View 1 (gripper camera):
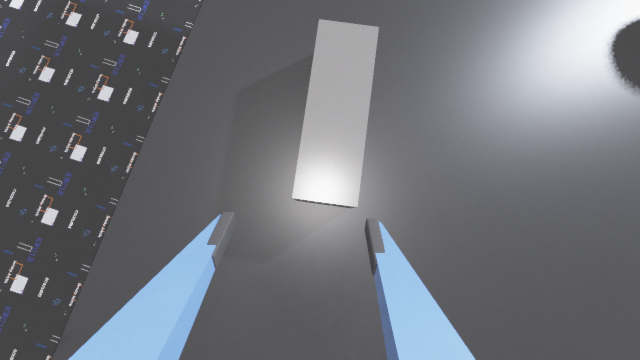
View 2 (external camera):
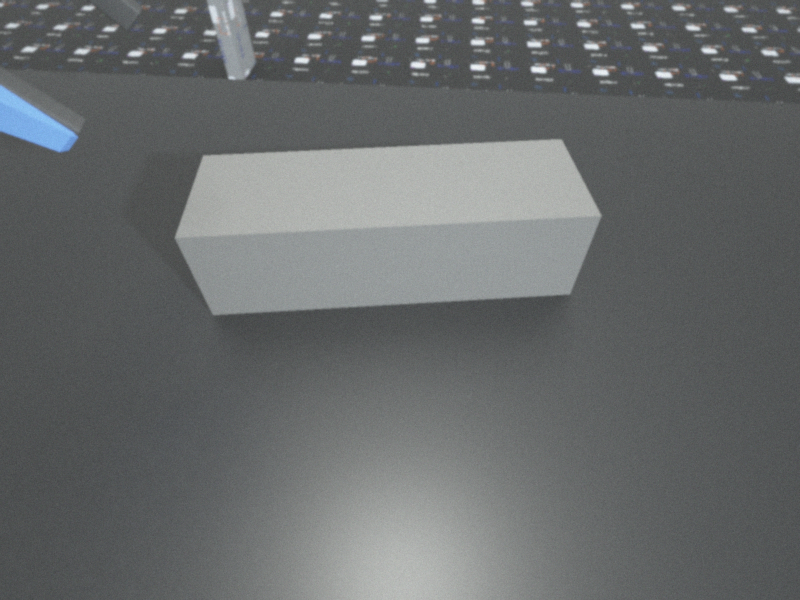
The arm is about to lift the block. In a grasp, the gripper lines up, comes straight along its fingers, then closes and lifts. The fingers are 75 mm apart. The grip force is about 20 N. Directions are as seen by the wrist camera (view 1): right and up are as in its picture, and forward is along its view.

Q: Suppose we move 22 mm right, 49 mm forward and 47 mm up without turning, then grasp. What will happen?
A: It's held firmly, and lifts cleanly.

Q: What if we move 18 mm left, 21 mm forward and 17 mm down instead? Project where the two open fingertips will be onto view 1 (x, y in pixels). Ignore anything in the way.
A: (218, 238) and (331, 243)

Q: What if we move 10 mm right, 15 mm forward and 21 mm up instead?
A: (259, 181) and (377, 186)

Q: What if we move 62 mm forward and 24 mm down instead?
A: (260, 236) and (352, 240)

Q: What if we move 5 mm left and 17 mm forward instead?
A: (236, 214) and (352, 219)
